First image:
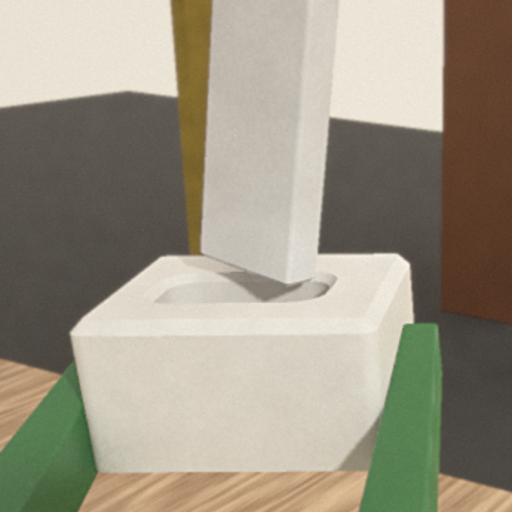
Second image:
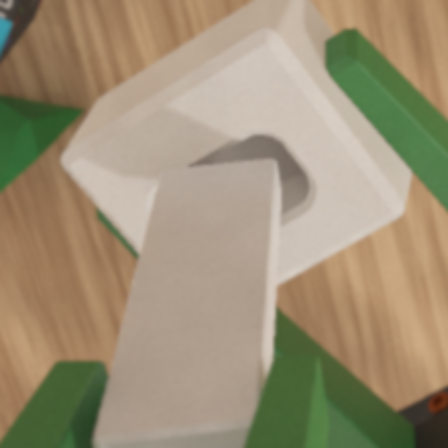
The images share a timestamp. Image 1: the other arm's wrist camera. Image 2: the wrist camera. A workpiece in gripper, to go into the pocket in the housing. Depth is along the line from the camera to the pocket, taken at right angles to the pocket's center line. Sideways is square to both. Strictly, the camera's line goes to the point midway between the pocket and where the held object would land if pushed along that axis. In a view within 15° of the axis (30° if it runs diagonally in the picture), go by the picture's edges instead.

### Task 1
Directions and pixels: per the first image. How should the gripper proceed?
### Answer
Tilt the workpiece's tail end 10 degrees left and 3 degrees away from the camera, pivoting on its leading end. Twist it 28 degrees counterclockwise, as seen from its tail end. Shift the workpiece 2.4 mm left and 2.9 mm toward the camera. Then slide it straight in.

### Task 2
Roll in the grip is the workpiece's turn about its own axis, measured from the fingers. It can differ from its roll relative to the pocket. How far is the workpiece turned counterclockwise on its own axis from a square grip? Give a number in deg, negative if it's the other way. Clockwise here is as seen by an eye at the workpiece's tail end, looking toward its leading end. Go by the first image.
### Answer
1
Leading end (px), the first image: (257, 269)
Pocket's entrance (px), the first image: (242, 286)
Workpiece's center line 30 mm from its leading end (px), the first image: (271, 54)
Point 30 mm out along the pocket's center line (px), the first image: (214, 67)
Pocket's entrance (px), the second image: (230, 199)
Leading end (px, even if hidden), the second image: (221, 181)
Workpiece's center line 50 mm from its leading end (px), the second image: (199, 328)
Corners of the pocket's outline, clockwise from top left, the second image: (142, 202), (266, 128), (319, 196), (196, 267)
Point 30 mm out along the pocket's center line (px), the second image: (187, 301)
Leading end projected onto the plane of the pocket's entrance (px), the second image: (223, 177)
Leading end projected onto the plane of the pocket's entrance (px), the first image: (258, 279)

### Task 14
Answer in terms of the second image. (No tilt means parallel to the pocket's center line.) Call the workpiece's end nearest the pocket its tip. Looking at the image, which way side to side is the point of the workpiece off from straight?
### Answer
Left

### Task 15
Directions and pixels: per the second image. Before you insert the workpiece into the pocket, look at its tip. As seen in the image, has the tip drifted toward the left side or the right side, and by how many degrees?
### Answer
The left side, 5 degrees
